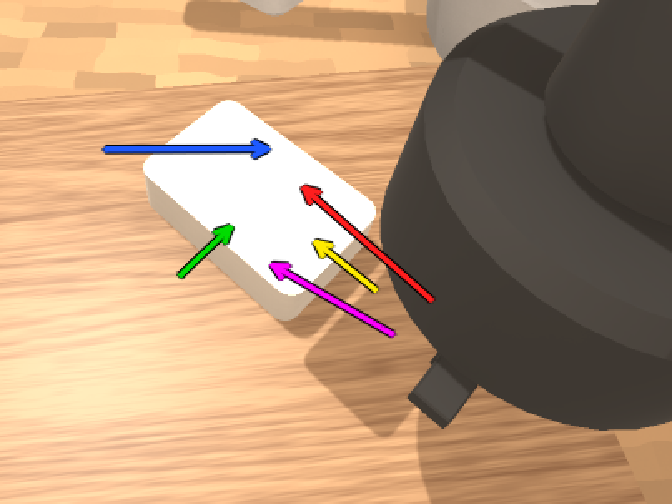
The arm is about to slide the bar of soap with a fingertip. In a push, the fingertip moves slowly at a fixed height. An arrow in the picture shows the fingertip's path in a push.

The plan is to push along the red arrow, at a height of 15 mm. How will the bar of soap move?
It slides, and turns counterclockwise by about 15° (seen from above).
